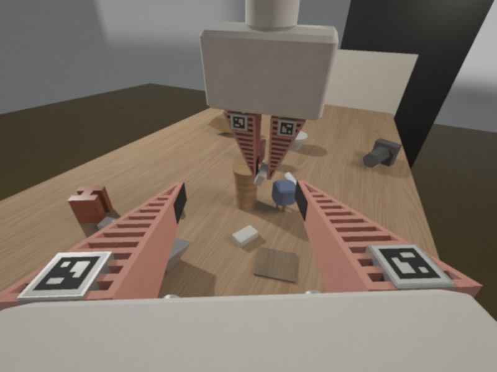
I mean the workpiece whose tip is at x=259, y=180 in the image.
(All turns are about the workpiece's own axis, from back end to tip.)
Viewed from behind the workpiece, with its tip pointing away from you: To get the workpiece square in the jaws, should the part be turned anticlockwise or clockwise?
Clockwise
